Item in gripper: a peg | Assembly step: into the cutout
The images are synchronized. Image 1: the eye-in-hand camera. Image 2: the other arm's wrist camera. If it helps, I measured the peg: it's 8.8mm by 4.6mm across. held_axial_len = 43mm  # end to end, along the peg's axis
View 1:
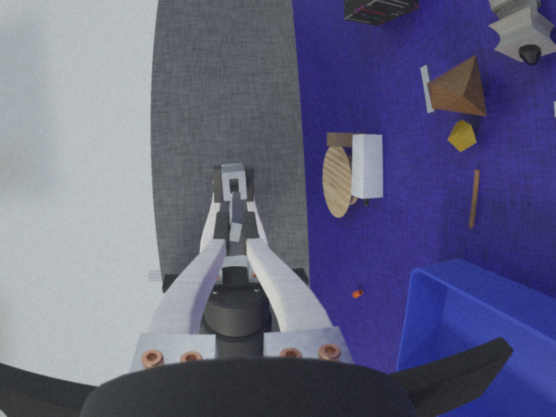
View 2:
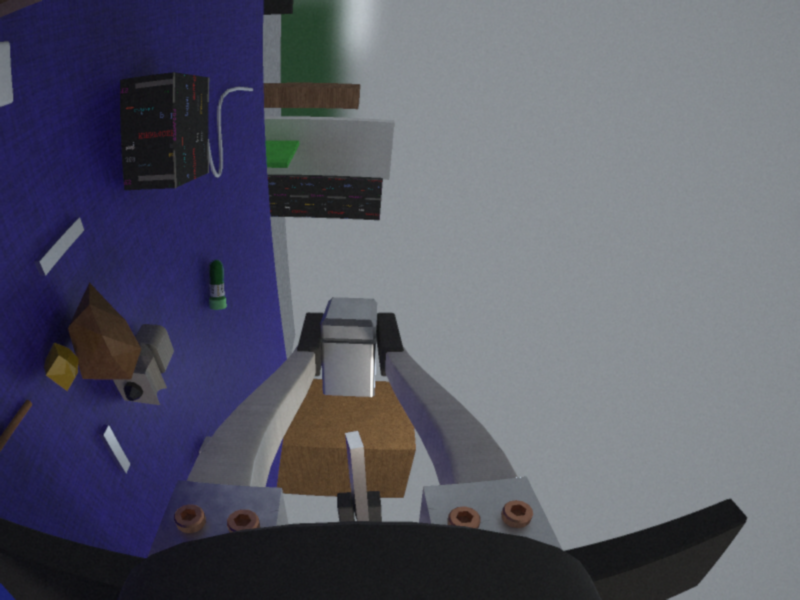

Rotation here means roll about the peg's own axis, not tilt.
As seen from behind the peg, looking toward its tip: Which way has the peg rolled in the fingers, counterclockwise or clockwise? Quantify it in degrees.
Clockwise, 12°
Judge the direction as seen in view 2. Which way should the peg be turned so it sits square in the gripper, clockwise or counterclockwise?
Clockwise
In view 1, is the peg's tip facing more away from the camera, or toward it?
Away
